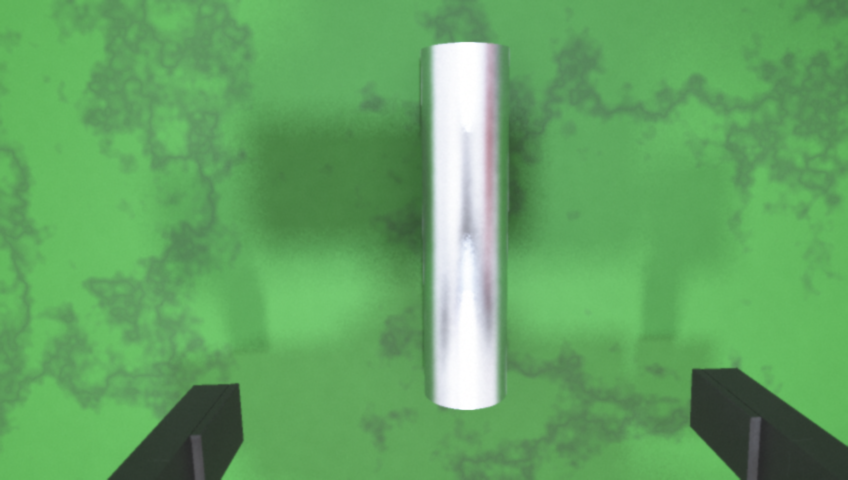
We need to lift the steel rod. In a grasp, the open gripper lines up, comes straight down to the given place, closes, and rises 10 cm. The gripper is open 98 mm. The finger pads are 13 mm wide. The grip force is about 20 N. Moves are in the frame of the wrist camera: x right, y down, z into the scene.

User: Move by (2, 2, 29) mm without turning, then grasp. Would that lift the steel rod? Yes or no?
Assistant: Yes

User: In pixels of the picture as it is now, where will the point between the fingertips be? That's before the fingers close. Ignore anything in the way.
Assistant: (464, 381)

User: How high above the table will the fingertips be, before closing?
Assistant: 4 mm
